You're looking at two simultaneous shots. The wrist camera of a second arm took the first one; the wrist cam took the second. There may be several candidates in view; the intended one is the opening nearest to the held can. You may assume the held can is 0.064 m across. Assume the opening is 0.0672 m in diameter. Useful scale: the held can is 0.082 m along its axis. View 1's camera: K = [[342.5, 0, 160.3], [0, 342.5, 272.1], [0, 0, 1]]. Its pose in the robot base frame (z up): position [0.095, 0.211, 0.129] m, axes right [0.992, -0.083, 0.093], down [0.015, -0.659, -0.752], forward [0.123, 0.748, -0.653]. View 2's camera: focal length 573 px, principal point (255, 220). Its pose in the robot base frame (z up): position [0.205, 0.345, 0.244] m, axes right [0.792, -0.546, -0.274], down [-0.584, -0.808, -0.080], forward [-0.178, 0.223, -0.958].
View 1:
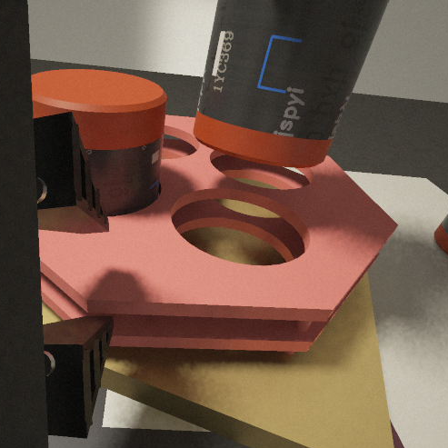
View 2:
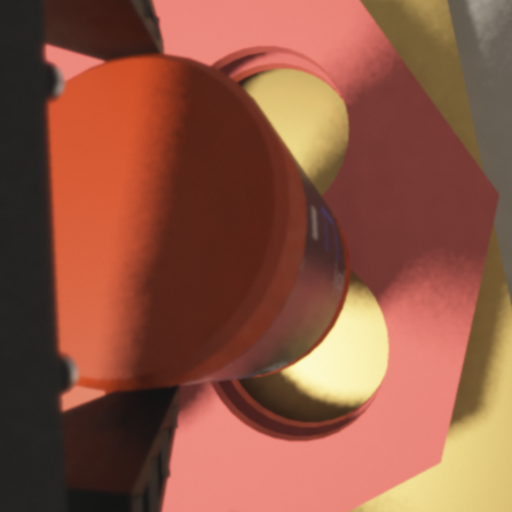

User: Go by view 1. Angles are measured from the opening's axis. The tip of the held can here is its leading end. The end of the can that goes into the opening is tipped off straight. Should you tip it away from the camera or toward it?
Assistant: away
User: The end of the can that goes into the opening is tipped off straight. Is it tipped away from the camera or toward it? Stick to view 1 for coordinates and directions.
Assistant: toward
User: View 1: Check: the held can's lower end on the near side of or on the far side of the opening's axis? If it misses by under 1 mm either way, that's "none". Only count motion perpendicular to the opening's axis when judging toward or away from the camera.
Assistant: far side
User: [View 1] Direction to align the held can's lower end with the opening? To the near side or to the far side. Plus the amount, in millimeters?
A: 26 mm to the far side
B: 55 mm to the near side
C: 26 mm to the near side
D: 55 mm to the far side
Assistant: C
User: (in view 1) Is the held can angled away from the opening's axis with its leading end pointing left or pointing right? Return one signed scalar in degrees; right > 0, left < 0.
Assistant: -1
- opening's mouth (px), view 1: (239, 221)
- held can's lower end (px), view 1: (255, 148)
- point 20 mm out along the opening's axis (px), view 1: (250, 183)
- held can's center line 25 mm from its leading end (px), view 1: (272, 91)
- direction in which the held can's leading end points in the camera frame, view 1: [-0.15, 0.83, 0.54]
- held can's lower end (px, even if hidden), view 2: (249, 271)
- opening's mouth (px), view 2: (290, 343)
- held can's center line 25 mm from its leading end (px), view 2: (222, 258)
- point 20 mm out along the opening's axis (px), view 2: (277, 351)
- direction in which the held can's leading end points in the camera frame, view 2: [0.29, 0.22, 0.93]
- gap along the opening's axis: 27 mm
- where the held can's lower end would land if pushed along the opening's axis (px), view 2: (270, 271)
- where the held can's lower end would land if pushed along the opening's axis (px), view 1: (242, 196)
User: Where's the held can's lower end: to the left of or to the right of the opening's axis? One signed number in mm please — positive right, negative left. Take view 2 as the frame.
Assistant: -7
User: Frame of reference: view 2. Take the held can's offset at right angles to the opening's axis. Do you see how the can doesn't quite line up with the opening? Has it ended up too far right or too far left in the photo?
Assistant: It's ended up too far left.
